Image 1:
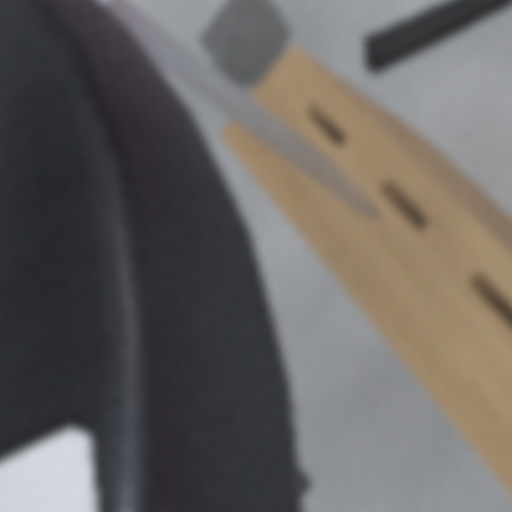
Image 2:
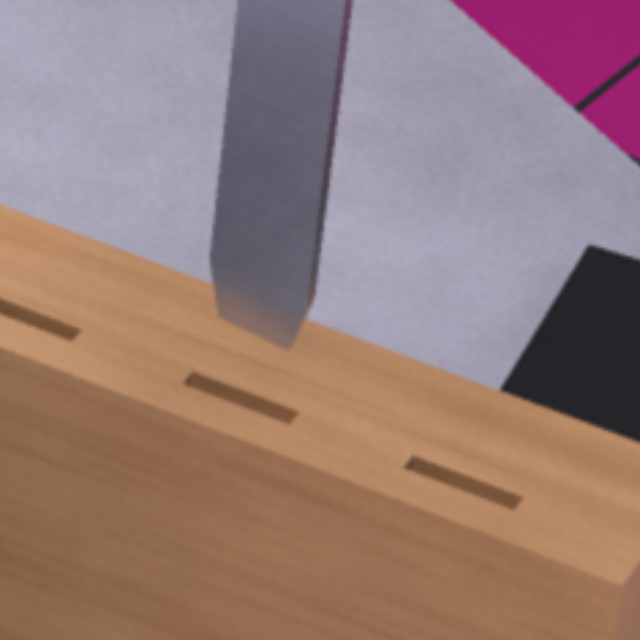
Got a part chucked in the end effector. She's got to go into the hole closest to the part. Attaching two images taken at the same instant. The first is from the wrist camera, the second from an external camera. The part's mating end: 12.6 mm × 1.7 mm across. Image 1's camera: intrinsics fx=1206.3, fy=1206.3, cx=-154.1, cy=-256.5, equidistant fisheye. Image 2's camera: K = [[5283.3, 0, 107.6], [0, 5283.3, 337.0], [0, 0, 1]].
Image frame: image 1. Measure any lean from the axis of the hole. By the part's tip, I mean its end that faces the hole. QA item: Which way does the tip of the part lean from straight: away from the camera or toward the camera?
The tip leans 2° toward the camera.
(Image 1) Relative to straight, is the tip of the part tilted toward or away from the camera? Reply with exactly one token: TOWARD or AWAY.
TOWARD
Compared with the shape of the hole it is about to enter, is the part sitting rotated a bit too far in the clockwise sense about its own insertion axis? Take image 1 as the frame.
Yes
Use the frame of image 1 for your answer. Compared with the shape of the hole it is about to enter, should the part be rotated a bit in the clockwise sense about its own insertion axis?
No
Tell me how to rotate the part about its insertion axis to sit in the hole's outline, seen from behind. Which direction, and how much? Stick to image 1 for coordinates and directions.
Counterclockwise, 5 degrees
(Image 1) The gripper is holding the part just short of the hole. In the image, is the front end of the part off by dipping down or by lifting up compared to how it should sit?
down
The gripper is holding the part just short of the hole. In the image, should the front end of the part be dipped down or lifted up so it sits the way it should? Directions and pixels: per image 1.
up
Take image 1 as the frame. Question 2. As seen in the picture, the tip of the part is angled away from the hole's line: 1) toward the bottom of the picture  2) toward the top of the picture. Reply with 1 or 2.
1
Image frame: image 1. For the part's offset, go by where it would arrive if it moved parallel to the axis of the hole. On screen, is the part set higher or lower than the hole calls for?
lower
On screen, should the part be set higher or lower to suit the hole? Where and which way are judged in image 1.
higher
